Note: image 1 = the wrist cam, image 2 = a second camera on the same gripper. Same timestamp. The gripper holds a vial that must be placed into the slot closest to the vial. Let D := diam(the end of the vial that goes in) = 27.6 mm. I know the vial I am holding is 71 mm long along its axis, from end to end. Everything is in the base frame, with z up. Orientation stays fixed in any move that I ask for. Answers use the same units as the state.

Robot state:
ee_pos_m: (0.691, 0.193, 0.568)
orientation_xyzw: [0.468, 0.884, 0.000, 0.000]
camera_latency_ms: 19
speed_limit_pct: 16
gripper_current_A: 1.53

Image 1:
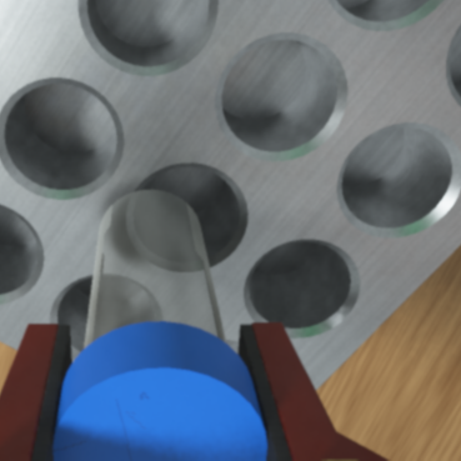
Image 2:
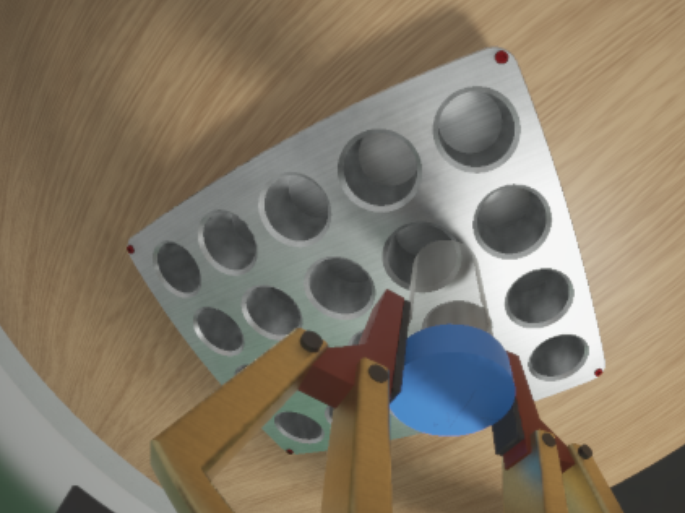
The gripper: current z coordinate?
0.568
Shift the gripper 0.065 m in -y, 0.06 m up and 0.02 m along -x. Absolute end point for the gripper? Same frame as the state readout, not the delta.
(0.671, 0.128, 0.628)
